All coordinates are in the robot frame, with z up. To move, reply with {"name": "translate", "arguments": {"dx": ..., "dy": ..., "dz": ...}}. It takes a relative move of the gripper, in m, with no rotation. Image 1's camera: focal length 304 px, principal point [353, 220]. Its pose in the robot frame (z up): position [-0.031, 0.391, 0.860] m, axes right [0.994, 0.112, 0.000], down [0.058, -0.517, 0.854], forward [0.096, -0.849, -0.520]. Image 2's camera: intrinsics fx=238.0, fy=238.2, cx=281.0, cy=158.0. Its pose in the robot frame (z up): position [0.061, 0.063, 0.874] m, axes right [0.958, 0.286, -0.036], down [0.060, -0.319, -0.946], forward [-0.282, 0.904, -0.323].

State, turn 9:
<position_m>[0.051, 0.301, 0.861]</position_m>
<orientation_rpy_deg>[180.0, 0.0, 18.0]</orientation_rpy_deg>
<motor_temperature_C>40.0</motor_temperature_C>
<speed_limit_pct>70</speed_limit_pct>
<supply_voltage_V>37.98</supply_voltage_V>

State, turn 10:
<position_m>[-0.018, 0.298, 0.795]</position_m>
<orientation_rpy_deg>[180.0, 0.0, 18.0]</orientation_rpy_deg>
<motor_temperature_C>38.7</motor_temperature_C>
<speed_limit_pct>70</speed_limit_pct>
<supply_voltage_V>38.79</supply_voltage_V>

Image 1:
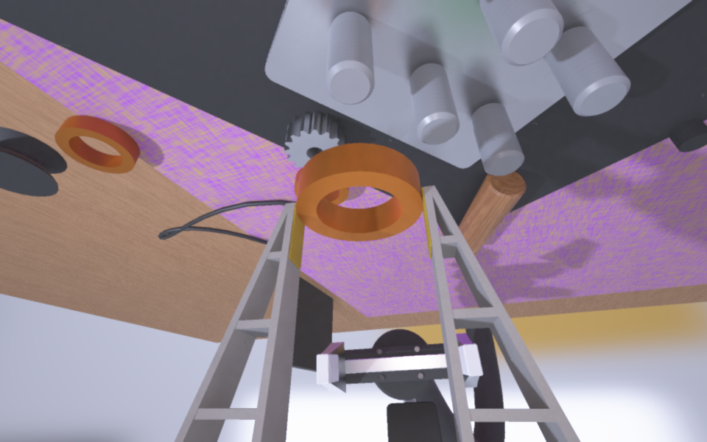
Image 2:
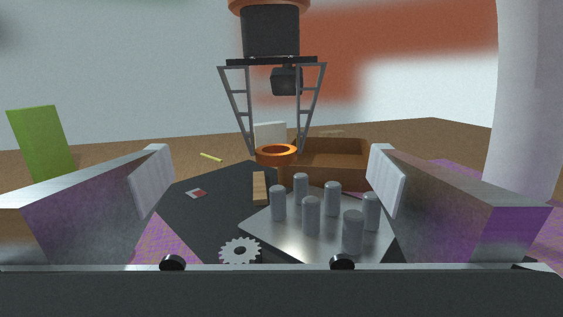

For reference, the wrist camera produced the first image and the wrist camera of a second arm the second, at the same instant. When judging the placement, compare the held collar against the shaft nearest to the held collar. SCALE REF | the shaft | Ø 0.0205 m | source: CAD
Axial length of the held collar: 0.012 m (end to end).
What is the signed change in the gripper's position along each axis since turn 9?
[-0.069, -0.003, -0.066]
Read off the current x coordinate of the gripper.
-0.018
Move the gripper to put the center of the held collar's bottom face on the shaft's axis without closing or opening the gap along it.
{"name": "translate", "arguments": {"dx": -0.005, "dy": 0.014, "dz": 0.000}}
